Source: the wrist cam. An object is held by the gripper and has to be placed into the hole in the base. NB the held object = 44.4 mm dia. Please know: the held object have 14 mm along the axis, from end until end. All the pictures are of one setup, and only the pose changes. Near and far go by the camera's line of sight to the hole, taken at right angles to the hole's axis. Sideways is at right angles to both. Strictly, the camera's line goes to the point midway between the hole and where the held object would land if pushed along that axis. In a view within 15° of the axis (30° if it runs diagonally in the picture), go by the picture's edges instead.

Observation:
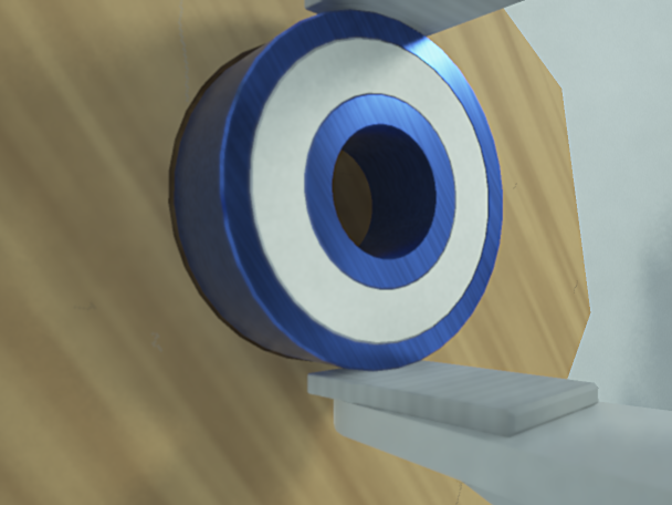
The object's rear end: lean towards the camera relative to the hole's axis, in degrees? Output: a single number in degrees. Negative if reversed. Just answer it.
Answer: 0.1
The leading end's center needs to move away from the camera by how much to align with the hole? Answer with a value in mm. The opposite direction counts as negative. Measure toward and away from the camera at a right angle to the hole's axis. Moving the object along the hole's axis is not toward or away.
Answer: -0.2
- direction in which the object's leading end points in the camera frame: [-0.58, 0.01, 0.81]
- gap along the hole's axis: 0.2 mm

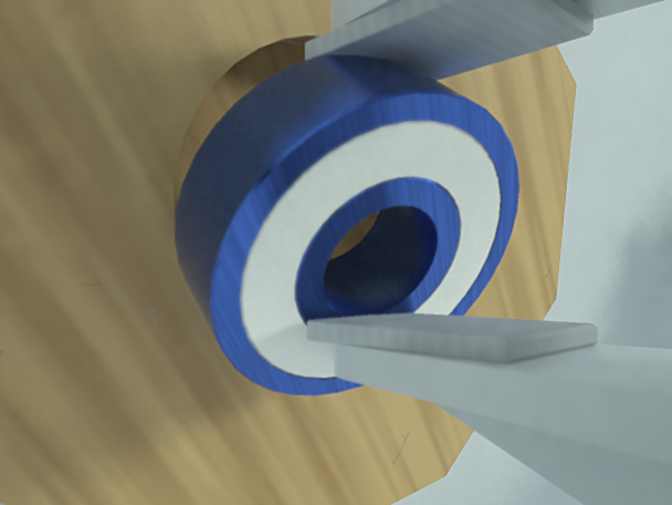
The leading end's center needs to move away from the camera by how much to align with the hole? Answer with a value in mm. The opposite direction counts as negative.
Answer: 2.2
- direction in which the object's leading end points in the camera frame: [-0.48, -0.55, 0.68]
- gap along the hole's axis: 7.5 mm

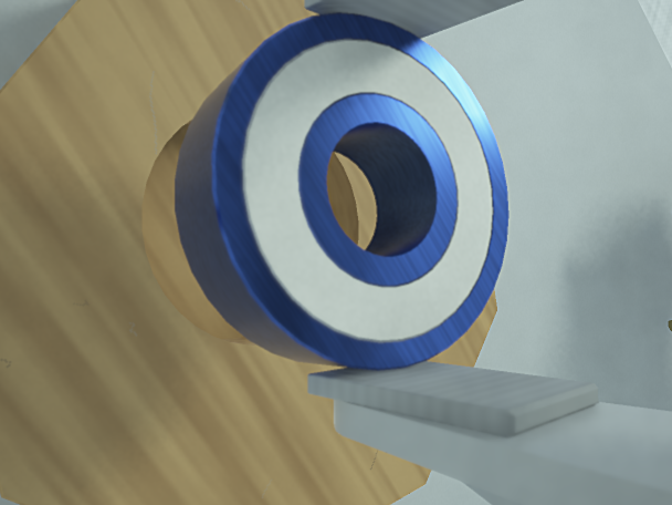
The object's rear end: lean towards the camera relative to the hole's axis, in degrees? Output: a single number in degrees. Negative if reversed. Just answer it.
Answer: 2.7
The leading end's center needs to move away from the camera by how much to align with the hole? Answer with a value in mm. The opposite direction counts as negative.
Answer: 4.9
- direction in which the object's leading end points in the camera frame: [-0.53, 0.09, 0.84]
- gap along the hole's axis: 29.4 mm

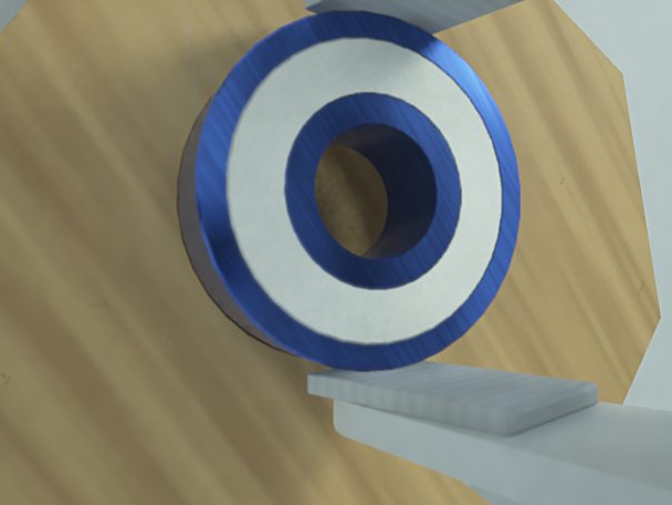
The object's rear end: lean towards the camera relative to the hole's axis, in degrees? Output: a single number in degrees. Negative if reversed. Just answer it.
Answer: 0.0
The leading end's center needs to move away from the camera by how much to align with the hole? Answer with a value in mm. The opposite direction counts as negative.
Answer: 0.4
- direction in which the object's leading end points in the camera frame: [-0.40, 0.01, 0.92]
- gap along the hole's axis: 0.7 mm

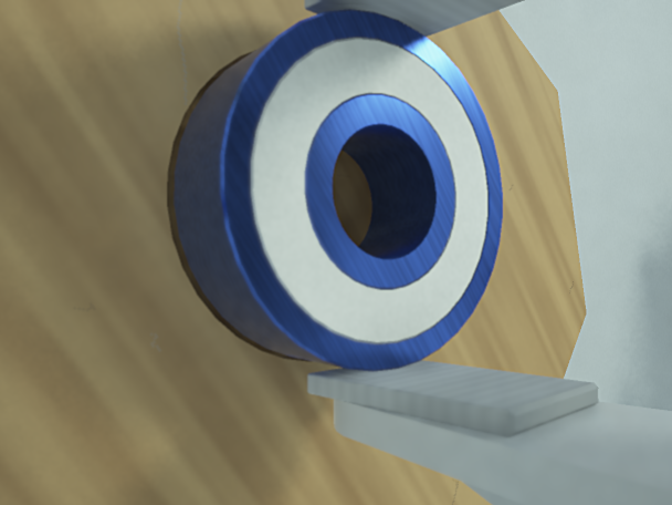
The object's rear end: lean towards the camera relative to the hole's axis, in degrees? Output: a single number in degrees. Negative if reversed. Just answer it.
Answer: 0.0
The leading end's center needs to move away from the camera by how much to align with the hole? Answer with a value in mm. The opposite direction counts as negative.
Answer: 0.0
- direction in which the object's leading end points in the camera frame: [-0.59, 0.01, 0.81]
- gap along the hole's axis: 1.2 mm

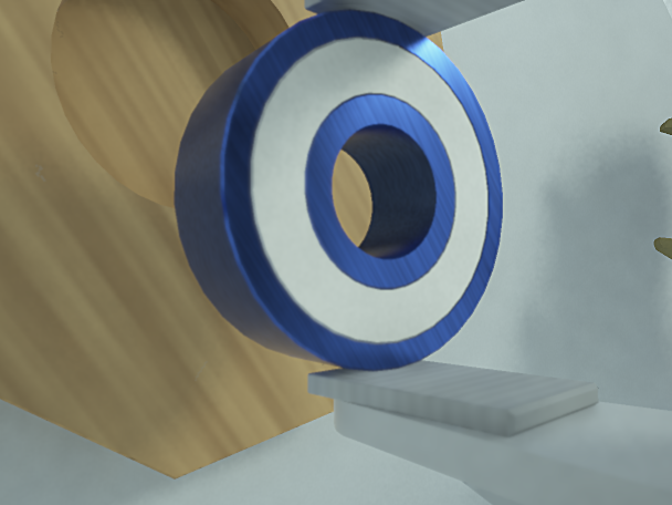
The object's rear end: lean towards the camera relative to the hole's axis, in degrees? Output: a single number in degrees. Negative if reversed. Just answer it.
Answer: 0.0
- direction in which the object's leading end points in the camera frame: [-0.59, 0.01, 0.81]
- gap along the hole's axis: 26.2 mm

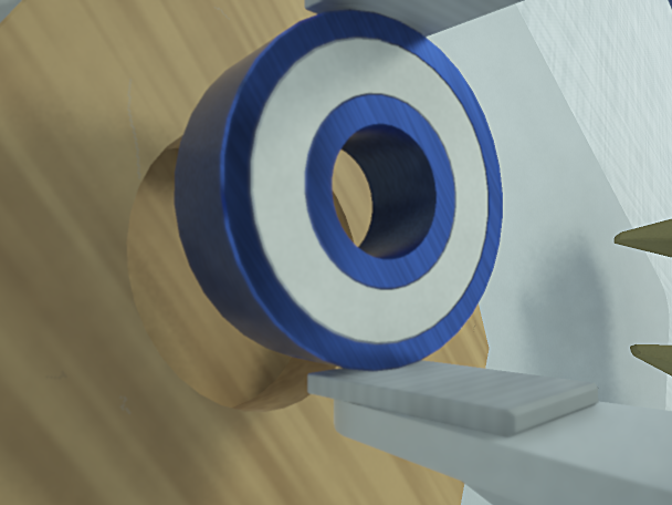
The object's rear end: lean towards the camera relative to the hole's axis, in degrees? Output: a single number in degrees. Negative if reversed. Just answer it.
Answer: 13.7
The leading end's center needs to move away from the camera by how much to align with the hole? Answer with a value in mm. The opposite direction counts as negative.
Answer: -2.1
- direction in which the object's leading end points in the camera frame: [-0.59, 0.01, 0.81]
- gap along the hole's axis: 14.3 mm

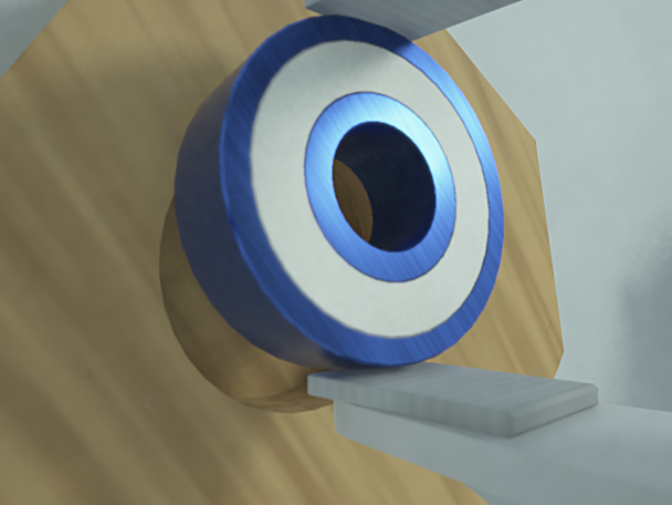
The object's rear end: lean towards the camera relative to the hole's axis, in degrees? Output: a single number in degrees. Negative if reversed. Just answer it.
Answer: -1.2
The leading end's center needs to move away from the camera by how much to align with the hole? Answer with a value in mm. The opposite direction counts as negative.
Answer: 0.4
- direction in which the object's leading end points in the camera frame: [-0.58, 0.15, 0.80]
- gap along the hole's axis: 7.7 mm
